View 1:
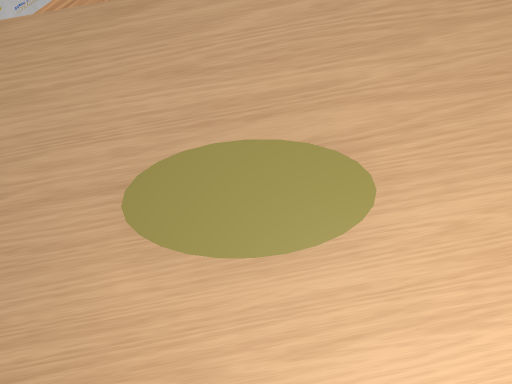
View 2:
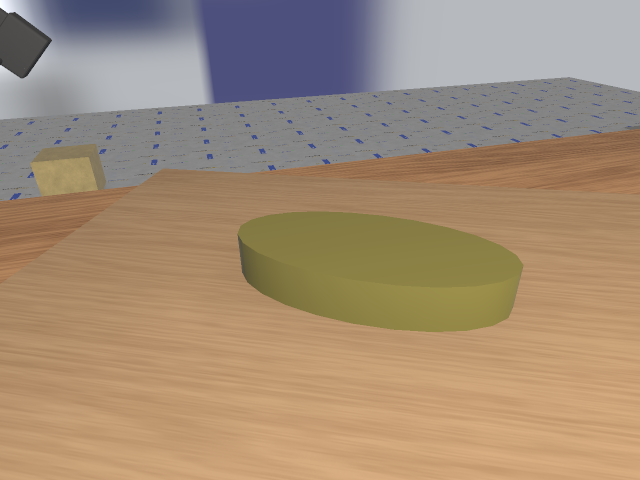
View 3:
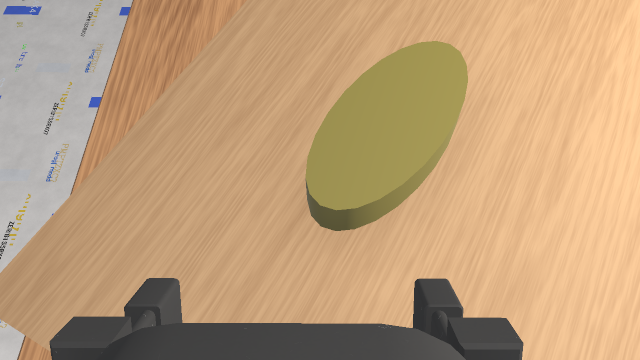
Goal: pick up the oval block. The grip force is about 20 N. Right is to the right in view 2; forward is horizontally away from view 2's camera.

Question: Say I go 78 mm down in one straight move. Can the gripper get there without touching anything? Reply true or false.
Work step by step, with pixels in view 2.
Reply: Path of the gripper's tip: [14, 71] to [69, 235]
Height above the table: 109 mm to 31 mm
Nothing is in the way.
Answer: true
